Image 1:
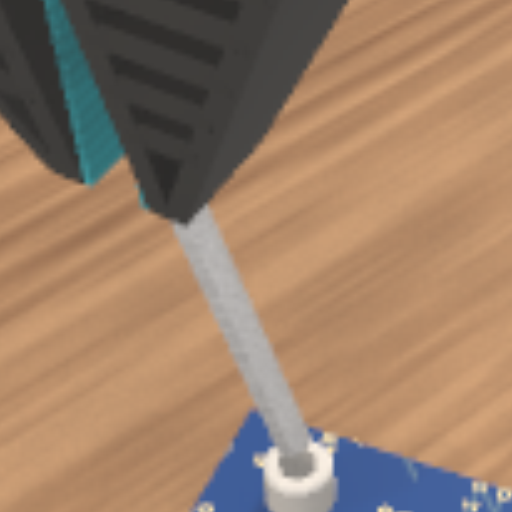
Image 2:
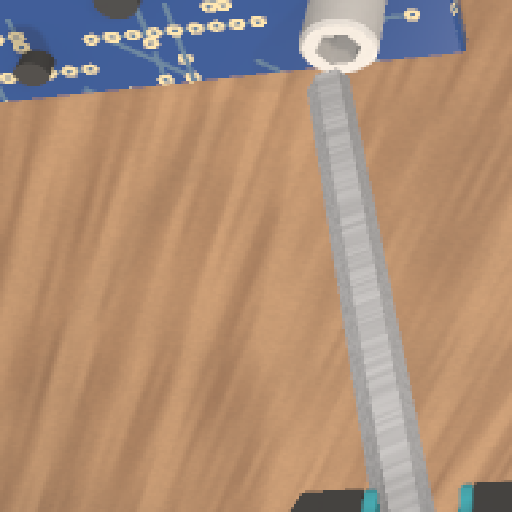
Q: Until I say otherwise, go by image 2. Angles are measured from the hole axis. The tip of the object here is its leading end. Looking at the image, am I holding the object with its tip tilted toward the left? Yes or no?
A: Yes
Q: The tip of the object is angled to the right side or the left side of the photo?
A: It is angled to the left side.
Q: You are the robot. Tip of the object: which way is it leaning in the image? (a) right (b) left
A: b
